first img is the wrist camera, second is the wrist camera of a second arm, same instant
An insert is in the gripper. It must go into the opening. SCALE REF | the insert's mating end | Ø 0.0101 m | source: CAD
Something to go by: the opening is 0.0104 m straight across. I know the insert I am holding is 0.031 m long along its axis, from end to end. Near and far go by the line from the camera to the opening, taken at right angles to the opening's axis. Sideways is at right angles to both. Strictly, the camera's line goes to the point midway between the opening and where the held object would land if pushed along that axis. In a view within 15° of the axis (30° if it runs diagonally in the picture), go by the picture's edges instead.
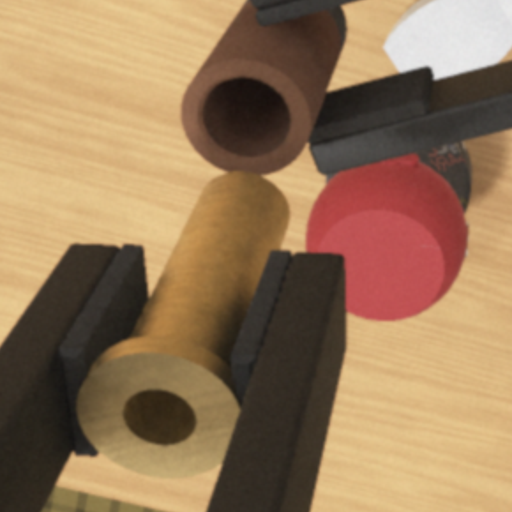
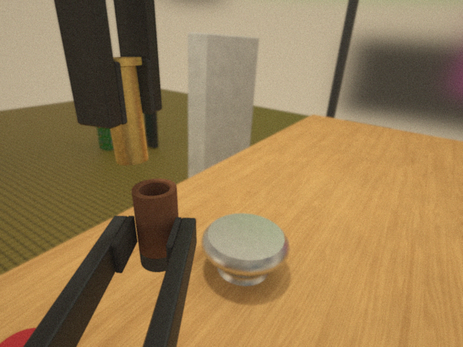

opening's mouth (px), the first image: [245, 119]
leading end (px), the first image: [244, 211]
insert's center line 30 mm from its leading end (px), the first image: [164, 407]
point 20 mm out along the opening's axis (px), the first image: [199, 207]
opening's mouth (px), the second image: [154, 188]
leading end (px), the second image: [132, 159]
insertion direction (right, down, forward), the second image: [-0.03, 0.91, 0.41]
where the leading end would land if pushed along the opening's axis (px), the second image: [136, 187]
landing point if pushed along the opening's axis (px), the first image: [264, 166]

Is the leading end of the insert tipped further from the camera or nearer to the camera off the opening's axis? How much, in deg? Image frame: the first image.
nearer, 2.0 deg

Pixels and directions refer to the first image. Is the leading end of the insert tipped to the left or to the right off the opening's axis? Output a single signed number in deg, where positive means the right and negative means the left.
-1.0

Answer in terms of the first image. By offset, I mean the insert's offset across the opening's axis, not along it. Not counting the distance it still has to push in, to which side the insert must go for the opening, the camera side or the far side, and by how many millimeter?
To the camera side, 4.7 mm.
